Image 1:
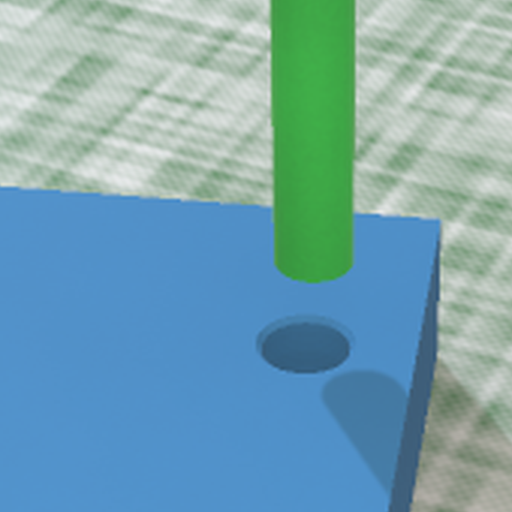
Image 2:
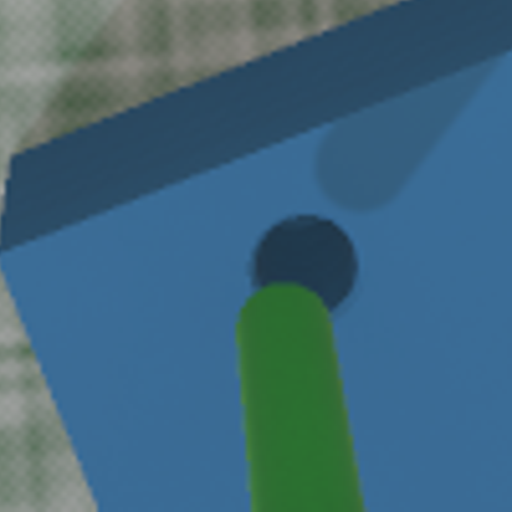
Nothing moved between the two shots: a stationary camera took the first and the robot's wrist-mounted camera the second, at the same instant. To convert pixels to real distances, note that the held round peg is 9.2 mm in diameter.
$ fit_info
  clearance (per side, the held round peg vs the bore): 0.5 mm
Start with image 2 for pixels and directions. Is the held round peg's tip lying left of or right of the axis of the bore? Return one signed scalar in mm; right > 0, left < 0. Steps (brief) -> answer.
Tip at [284, 330], bore at [307, 269]
Gap along the axis ≈ 9.7 mm
Pushed straight in, it lands at [277, 275]
Its miss has a component of 30.6 px left
Scale that way ≈ 10.04 px/mm
Offset = 30.6 / 10.04 = 3.0 mm
Answer: -3.0
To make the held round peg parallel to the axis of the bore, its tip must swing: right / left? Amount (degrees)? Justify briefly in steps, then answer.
Tip at [284, 330]
20 mm back along its center line: [302, 466]
If it were straight, that would be at [300, 466]
The difference has a component of 1.4 px right
At about 11.9 px/mm, that's 1.4 / 11.9 = 0.1 mm
Its rear end leans asin(0.1 / 20) = 0° that way
Answer: 0 degrees
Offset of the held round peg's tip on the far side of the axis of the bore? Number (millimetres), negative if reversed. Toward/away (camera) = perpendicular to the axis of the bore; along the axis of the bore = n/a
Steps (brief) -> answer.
Image 2: tip at [284, 330], bore at [307, 269]
Image 1: tip at [314, 259], bore at [305, 343]
Let g be the gap along the axis, d the offset away from image 2's camera, and s the offset to the right in image 2
s ≈ -3.1 mm
In image 2 it looks 4.8 mm out along the axis: 0.48 g + 0.88 d + 0.01 s = 4.8
In image 1 it looks 9.5 mm out along the axis: 0.81 g + 0.22 d - 0.54 s = 9.5
Solving: g = 9.6 mm, d = 0.3 mm
Answer: 0.3
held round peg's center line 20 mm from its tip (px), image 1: [313, 109]
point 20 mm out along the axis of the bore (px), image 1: [305, 197]
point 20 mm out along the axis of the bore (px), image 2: [325, 390]
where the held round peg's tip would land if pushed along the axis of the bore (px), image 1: [314, 329]
